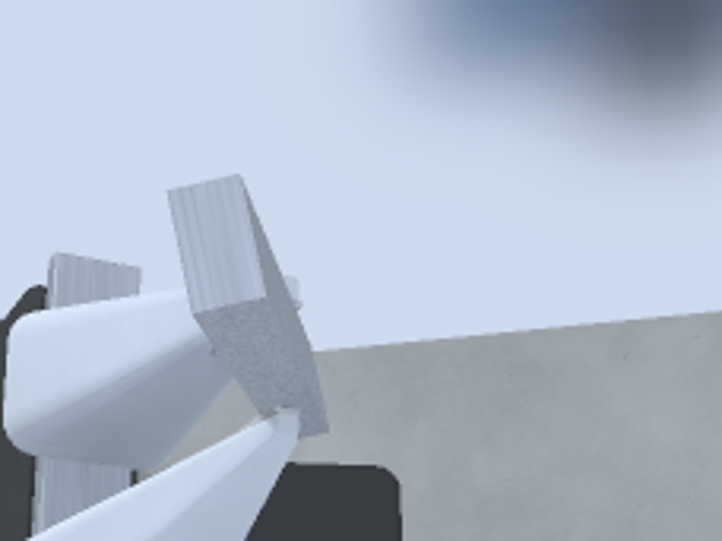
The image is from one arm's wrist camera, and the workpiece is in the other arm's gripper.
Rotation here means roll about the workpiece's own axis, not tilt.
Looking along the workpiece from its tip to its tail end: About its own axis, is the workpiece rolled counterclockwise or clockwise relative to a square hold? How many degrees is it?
12° counterclockwise

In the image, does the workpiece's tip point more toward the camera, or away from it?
Toward

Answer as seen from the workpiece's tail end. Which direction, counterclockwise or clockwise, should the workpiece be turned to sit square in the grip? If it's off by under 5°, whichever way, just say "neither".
Counterclockwise
